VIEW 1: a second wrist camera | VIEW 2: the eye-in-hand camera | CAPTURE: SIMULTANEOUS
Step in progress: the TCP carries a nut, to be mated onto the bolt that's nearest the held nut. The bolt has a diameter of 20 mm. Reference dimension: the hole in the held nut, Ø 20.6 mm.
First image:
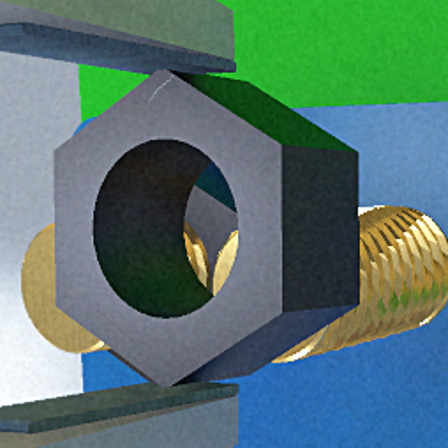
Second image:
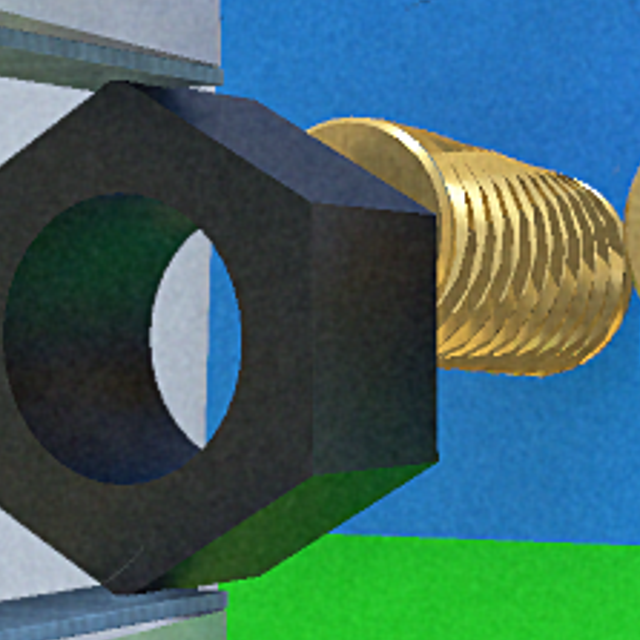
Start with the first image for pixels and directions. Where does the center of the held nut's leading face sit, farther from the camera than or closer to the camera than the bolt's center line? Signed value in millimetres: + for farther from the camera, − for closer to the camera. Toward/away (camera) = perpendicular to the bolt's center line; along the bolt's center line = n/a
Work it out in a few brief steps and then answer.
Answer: The first image: leading end at (250, 228), bolt at (269, 291)
The second image: leading end at (259, 339), bolt at (343, 234)
Let g be the gap along the axis, d the offset away from the first image's camera, and s the offset downward in the first image
s ≈ -8.4 mm
In the first image it looks 0.8 mm out along the axis: 0.58 g + 0.81 d + 0.03 s = 0.8
In the second image it looks 4.7 mm out along the axis: 0.54 g - 0.8 d + 0.27 s = 4.7
Solving: g = 7.2 mm, d = -3.9 mm
=> -3.9

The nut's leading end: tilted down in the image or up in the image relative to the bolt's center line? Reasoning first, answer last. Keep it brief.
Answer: Leading end at (250, 228)
10 mm back along its center line: (201, 228)
If it were straight, that would be at (201, 234)
The difference has a component of 5.3 px up in the image
At about 8.39 px/mm, that's 5.3 / 8.39 = 0.6 mm
Its rear end leans asin(0.6 / 10) = 3° that way, so its leading end points down in the image
=> down
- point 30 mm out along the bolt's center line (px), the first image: (114, 321)
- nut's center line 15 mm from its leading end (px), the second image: (137, 339)
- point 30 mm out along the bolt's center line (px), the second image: (104, 186)
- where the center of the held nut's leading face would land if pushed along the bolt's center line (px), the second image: (311, 344)
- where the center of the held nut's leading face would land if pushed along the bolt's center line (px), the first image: (283, 225)
